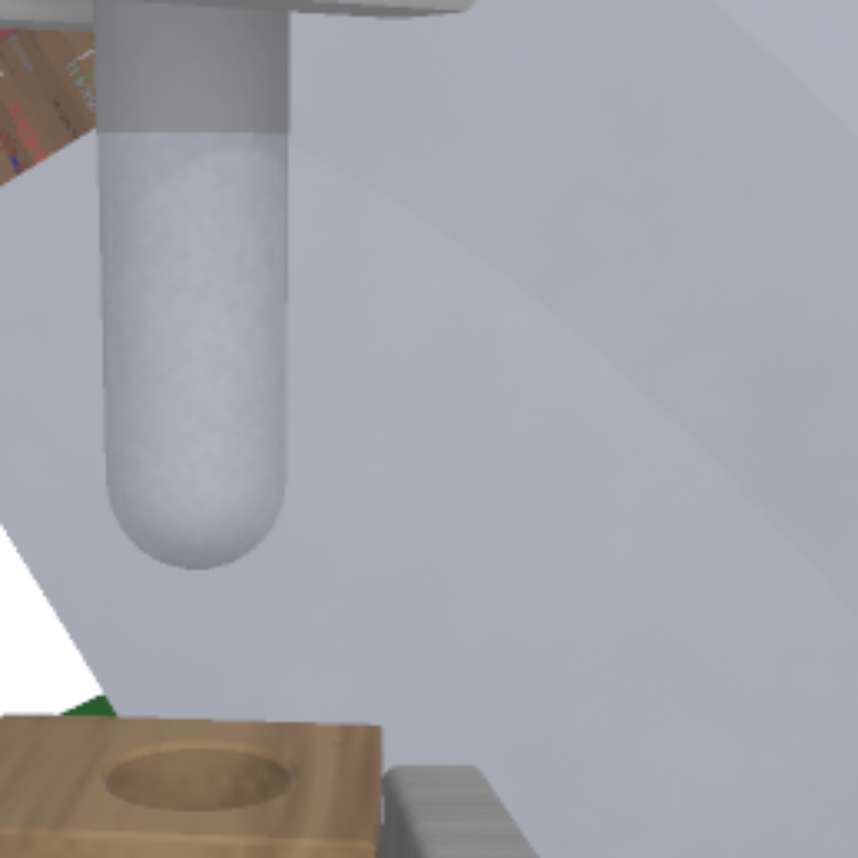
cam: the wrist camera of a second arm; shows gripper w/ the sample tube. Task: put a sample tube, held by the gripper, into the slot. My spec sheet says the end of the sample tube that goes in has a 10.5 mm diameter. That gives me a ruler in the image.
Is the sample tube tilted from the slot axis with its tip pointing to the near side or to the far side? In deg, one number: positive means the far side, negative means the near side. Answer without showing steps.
0
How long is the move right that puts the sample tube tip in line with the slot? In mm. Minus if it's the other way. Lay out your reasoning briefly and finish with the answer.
Tip at x=197, y=565, slot at x=198, y=773
Gap along the axis ≈ 13.1 mm
Pushed straight in, it lands at x=199, y=774
Its miss has a component of 0.1 px right
Scale that way ≈ 16.38 px/mm
Offset = 0.1 / 16.38 = 0.0 mm
Final answer: 0.0
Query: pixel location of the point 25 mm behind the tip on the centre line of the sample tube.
x=193, y=120
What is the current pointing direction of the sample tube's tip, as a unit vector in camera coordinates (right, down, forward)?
[0.00, 0.96, 0.28]
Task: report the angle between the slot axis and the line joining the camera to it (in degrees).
69°
